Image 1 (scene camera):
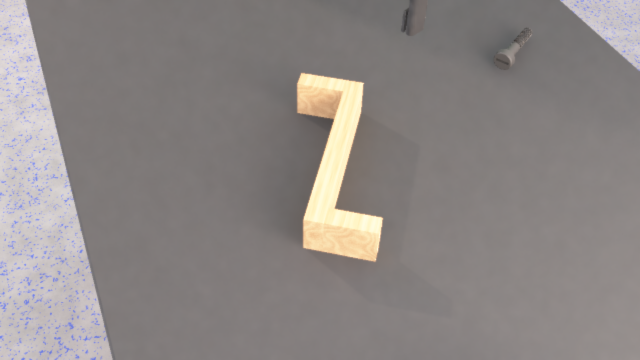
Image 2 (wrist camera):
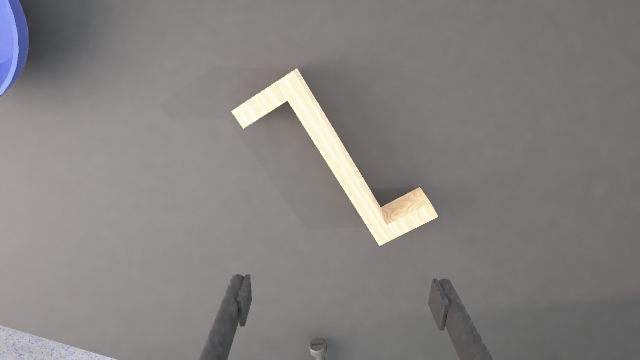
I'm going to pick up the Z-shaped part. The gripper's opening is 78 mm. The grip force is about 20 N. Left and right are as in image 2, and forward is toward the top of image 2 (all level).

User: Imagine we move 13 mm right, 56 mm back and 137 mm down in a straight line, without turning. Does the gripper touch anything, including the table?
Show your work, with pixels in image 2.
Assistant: Path of the gripper's tip: [340, 289] to [346, 236]
Height above the table: 162 mm to 26 mm
After 141 mm, a finger hits the Z-shaped part at [394, 236].
Answer: Yes
